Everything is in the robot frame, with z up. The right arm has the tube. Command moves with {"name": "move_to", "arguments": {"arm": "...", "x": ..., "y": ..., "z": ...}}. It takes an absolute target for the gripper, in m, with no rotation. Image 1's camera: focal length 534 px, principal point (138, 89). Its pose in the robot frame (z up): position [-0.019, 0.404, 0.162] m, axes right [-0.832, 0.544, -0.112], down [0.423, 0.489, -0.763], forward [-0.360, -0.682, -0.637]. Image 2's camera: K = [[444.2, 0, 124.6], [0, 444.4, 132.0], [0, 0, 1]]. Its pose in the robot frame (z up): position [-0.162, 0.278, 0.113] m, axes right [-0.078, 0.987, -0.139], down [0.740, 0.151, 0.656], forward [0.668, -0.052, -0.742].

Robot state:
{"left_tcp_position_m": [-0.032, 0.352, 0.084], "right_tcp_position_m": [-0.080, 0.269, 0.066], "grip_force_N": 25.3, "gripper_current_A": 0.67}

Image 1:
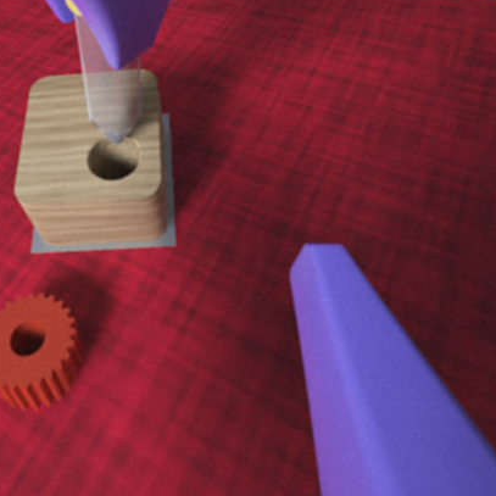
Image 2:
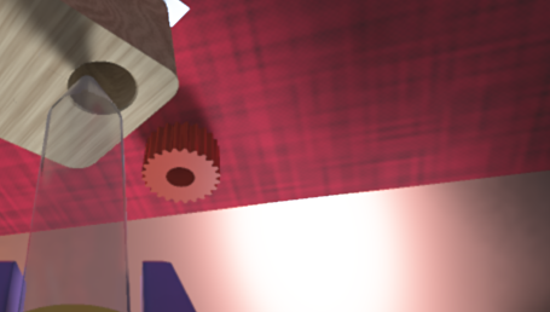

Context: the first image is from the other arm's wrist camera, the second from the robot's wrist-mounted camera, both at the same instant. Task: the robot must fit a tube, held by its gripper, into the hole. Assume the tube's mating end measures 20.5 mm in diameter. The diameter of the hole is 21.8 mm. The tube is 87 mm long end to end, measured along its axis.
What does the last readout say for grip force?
25.3 N
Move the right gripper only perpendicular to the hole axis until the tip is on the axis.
{"name": "move_to", "arguments": {"arm": "right", "x": -0.075, "y": 0.273, "z": 0.065}}
